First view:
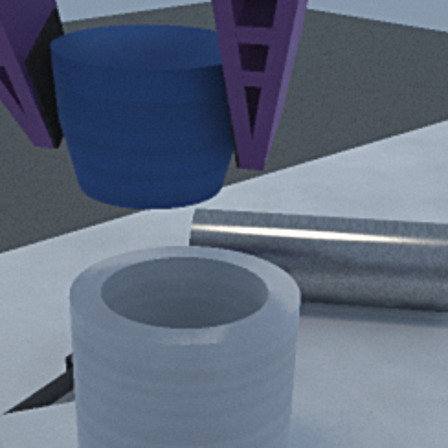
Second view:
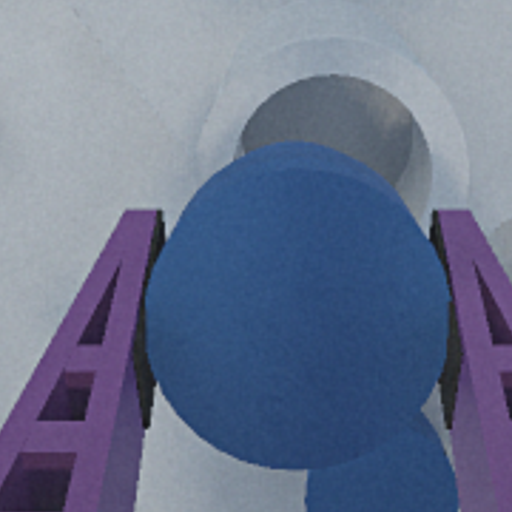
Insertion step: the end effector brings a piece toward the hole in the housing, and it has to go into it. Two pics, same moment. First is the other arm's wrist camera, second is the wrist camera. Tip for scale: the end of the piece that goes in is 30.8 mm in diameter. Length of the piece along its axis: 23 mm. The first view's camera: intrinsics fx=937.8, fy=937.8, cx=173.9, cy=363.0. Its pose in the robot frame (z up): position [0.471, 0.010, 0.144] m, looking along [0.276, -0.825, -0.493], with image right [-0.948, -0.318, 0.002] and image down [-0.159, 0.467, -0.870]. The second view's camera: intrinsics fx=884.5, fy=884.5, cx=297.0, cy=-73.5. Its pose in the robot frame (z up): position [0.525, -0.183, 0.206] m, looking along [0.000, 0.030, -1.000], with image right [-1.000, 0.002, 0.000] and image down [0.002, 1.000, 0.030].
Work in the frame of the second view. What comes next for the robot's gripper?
Move the piece 5.9 mm to the right and 1.3 mm toward the viewer. Then guide it straight in.
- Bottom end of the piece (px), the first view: (150, 183)
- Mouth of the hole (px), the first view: (184, 290)
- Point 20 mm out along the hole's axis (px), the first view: (185, 186)
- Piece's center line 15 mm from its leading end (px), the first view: (151, 96)
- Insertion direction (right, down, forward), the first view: [0.00, 0.87, 0.49]
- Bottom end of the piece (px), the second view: (294, 234)
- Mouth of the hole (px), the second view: (332, 174)
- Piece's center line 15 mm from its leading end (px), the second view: (296, 285)
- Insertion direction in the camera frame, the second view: [0.00, -0.03, 1.00]
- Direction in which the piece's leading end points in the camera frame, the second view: [-0.02, -0.05, 1.00]
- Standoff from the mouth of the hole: 20.4 mm
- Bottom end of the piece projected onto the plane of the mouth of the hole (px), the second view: (294, 184)
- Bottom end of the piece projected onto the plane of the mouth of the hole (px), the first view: (151, 289)
